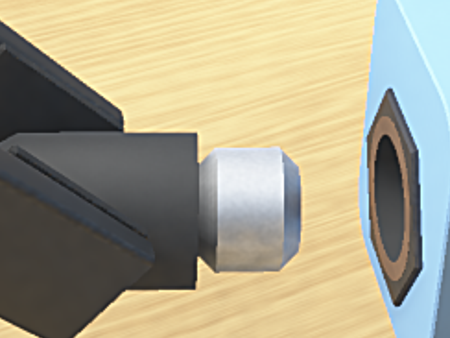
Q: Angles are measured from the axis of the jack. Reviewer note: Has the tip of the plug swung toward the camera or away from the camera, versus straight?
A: The tip has swung 5° toward the camera.
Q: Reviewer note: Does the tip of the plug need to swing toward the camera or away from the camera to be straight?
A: The tip needs to swing 5° away from the camera.
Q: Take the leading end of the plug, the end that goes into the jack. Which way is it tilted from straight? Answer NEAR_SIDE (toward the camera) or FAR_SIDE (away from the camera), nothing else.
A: NEAR_SIDE
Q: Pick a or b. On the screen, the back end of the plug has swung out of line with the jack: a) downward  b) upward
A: b
